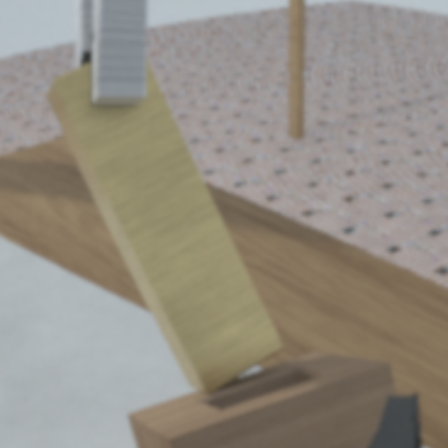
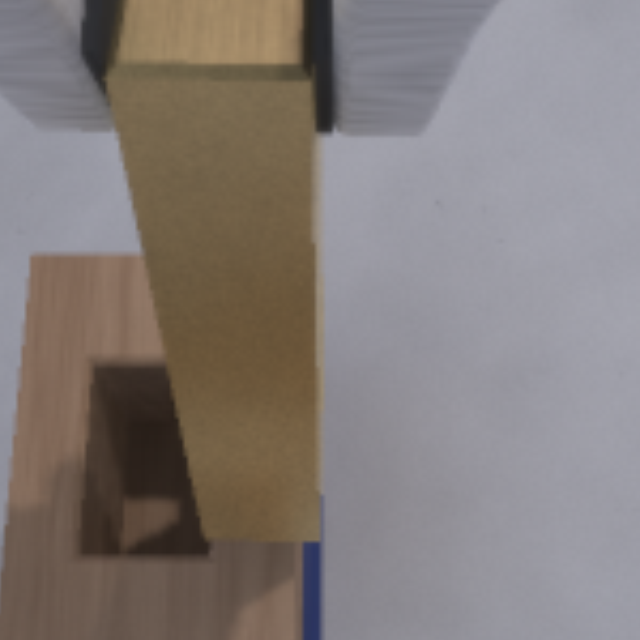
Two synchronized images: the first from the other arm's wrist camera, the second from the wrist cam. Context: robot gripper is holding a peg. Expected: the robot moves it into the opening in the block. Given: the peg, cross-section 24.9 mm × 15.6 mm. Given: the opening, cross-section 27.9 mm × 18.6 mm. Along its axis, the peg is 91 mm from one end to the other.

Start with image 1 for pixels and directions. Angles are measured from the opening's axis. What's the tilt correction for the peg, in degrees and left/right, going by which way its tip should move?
13° left
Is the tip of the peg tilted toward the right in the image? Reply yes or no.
yes
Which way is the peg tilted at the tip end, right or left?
Right
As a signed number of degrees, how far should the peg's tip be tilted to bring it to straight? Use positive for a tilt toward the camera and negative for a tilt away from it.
+4°
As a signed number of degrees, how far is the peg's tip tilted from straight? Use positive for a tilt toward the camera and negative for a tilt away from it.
-4°
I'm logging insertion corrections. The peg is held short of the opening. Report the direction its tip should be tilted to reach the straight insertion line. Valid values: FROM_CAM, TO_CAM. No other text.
TO_CAM
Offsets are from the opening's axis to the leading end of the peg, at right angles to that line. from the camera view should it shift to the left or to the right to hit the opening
to the right
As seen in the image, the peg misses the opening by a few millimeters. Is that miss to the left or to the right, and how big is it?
To the left, 4.8 mm
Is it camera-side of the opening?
No.
